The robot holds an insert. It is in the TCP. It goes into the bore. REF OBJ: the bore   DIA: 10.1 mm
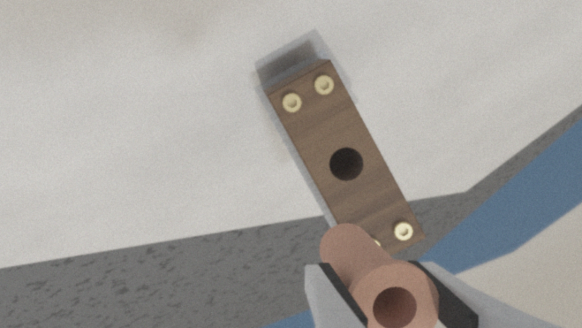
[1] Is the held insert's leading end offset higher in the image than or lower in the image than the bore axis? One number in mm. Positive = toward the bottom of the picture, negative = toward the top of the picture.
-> 0.5
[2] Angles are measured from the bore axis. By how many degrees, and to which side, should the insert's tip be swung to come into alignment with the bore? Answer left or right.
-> 4 degrees, right
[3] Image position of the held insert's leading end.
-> (345, 248)
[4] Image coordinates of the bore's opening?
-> (346, 164)
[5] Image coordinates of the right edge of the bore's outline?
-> (363, 164)
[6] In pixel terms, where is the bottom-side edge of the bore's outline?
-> (345, 181)
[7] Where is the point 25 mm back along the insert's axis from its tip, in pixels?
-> (388, 300)
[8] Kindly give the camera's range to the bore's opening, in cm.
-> 20.9 cm
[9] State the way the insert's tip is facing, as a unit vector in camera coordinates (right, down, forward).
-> [-0.02, -0.13, 0.99]
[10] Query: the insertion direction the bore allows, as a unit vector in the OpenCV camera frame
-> [0.05, -0.13, 0.99]
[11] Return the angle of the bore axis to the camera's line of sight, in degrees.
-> 13°
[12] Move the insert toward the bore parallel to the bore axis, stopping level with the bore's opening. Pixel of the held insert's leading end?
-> (296, 165)
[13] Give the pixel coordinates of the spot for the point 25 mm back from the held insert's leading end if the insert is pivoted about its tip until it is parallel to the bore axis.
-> (375, 300)
